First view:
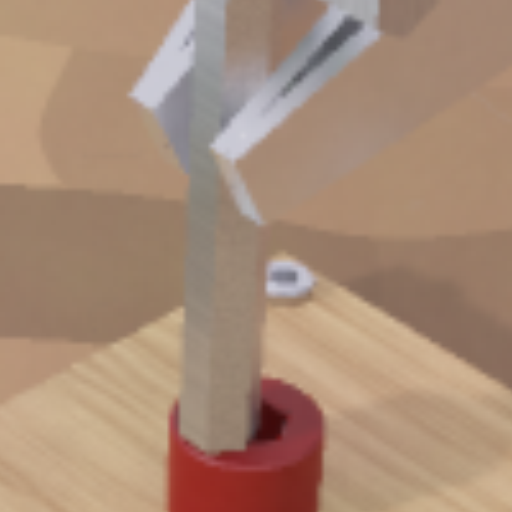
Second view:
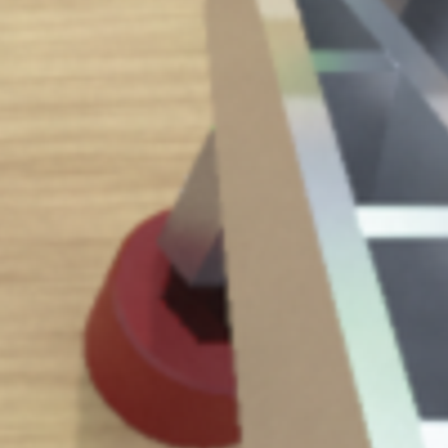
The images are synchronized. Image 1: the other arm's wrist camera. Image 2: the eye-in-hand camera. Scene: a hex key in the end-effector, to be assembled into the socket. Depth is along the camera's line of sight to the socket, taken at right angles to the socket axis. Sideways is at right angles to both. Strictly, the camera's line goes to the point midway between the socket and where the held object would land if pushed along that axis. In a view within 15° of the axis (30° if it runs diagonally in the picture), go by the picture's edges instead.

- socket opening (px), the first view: (247, 418)
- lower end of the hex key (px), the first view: (218, 433)
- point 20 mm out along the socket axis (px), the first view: (257, 244)
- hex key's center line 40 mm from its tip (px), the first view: (236, 65)
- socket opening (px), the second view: (218, 294)
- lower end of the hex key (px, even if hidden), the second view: (208, 245)
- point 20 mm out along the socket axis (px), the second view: (295, 154)
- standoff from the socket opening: 0 mm
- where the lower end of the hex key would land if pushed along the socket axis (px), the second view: (207, 246)
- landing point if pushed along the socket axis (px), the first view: (218, 434)
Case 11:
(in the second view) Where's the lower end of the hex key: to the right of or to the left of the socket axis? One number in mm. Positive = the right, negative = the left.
-2
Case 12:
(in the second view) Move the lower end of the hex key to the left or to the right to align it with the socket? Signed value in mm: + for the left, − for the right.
-2
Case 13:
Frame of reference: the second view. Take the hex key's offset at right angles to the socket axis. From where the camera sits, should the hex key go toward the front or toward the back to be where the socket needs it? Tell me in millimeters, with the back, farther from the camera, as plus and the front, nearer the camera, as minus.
-3 mm
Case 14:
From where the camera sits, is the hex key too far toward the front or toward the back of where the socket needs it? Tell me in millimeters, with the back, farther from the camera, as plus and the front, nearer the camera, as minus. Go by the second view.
+3 mm
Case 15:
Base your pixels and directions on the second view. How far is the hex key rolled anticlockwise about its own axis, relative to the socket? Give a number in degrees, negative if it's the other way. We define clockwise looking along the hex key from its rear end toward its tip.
-3
